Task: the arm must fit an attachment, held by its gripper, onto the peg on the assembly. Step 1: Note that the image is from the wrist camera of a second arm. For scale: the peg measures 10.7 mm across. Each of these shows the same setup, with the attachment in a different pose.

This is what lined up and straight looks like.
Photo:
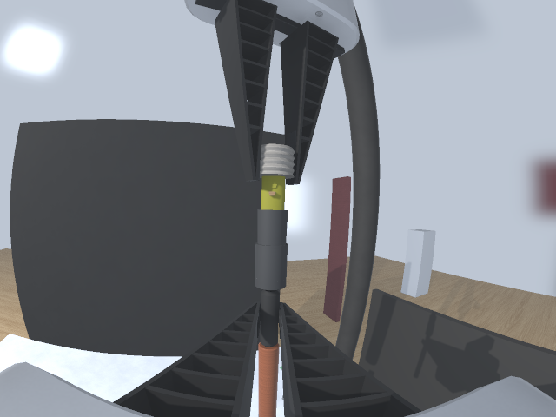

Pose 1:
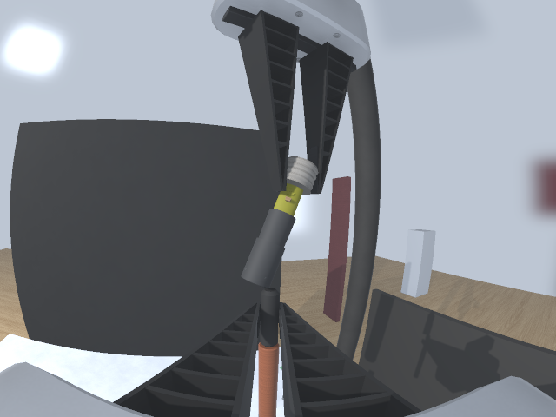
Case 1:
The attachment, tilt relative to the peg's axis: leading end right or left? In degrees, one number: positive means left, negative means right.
21
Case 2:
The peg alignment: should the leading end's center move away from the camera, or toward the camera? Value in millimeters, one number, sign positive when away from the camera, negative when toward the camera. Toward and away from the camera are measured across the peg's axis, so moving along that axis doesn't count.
-1.5
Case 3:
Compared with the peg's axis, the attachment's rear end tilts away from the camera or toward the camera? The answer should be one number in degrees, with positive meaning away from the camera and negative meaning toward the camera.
13
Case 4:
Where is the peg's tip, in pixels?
(270, 289)

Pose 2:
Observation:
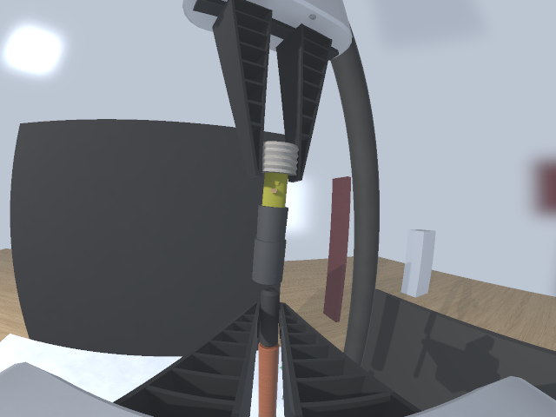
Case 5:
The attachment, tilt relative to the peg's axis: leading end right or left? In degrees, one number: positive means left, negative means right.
3
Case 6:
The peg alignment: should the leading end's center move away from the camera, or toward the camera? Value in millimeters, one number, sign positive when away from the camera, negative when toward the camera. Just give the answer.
-4.7
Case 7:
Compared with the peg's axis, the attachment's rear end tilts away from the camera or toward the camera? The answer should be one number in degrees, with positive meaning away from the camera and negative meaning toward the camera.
-5
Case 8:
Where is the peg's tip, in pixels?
(270, 289)

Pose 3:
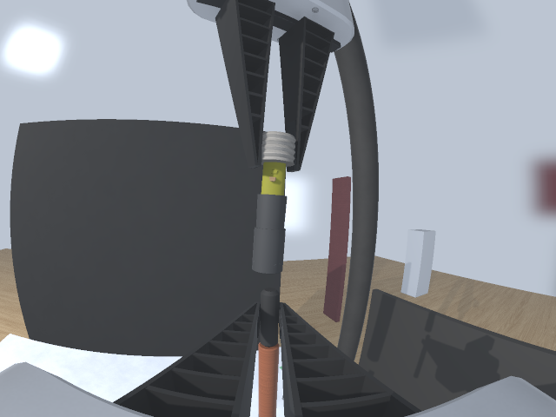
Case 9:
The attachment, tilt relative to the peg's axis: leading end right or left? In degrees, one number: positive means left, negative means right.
2
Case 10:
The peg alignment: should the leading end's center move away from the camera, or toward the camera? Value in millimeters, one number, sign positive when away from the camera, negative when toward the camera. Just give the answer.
-4.0
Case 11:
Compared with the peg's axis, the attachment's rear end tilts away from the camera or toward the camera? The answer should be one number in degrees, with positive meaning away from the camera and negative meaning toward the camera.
0
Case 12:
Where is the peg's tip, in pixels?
(270, 289)

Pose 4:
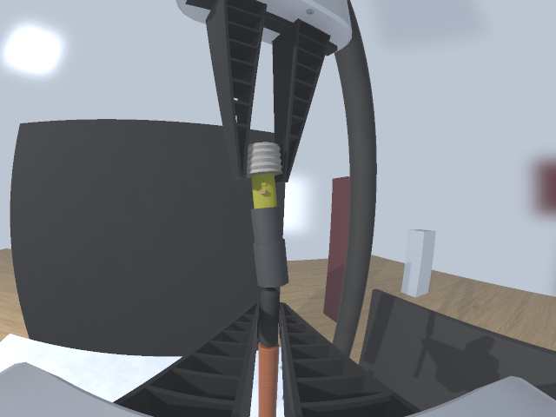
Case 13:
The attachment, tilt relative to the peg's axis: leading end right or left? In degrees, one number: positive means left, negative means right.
-7
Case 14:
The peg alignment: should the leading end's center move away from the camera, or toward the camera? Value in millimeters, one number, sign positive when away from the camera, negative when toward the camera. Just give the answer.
-0.6
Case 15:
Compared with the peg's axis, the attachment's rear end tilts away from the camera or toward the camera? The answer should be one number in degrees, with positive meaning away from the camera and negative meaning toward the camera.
0
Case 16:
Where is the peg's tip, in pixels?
(270, 289)

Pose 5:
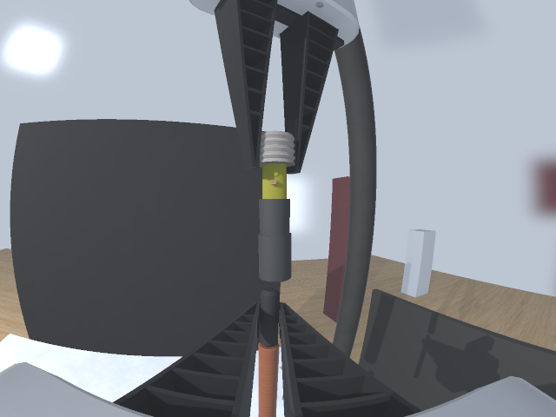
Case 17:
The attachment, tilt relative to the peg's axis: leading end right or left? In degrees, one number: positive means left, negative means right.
-2
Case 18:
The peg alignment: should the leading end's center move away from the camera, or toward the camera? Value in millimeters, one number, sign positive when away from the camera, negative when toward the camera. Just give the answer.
2.7
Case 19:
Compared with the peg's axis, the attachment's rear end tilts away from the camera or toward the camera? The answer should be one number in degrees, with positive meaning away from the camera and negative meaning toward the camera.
-2
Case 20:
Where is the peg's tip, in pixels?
(270, 289)
